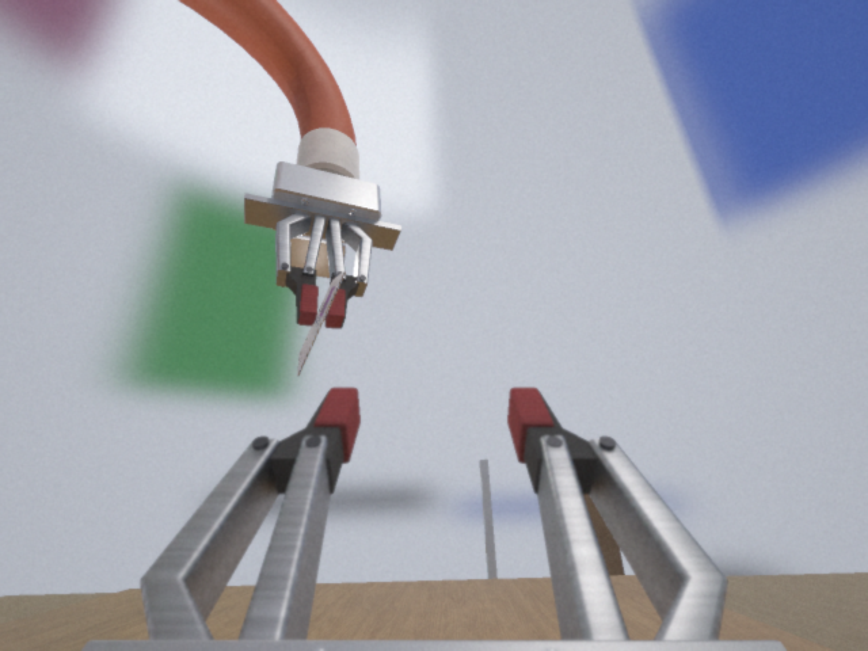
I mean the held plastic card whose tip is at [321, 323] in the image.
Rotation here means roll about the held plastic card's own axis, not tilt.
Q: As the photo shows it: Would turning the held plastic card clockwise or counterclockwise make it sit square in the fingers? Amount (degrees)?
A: 16.8° counterclockwise
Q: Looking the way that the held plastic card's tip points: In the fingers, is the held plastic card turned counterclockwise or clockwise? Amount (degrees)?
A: 16.8° counterclockwise
